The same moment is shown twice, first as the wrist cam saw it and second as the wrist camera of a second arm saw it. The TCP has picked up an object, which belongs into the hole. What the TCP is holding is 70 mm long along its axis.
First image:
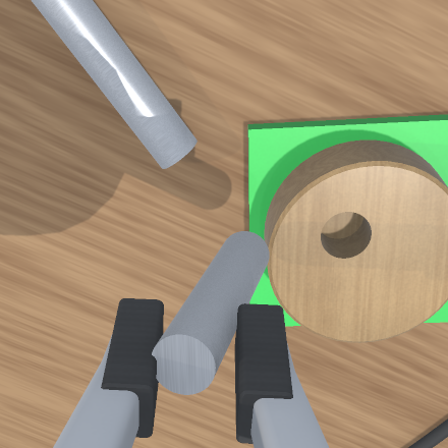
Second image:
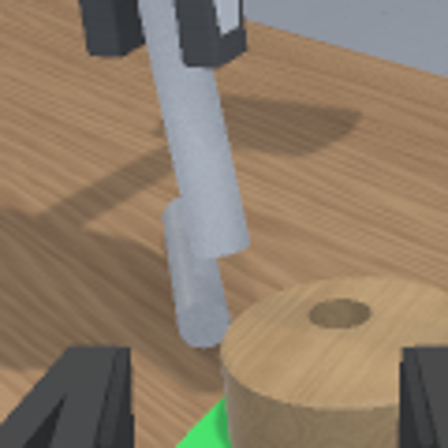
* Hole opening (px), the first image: (346, 235)
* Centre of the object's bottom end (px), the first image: (245, 254)
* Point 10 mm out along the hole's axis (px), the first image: (350, 250)
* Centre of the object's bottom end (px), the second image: (221, 249)
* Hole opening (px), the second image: (339, 313)
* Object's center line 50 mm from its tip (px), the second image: (174, 31)
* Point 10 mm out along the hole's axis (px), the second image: (336, 271)
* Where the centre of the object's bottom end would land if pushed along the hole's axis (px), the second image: (226, 295)
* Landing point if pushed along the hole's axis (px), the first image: (244, 238)

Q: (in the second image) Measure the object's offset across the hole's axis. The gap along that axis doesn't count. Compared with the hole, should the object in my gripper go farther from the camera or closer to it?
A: It should go closer to the camera.

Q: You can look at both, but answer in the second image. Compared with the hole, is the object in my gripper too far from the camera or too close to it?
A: It's too far from the camera.

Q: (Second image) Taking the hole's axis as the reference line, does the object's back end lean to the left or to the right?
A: Left

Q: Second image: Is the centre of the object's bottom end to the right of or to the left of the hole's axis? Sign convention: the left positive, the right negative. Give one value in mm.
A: +24.7

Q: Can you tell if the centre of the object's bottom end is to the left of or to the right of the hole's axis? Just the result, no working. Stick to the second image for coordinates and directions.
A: Left

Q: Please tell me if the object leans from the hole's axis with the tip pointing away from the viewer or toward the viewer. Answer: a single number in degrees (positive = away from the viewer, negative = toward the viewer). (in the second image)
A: -11

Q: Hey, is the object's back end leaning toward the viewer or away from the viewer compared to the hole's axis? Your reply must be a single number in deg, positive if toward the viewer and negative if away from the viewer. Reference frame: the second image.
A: -11

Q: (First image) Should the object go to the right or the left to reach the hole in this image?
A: The right

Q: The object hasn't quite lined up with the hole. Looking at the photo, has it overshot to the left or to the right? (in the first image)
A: It has overshot to the left.
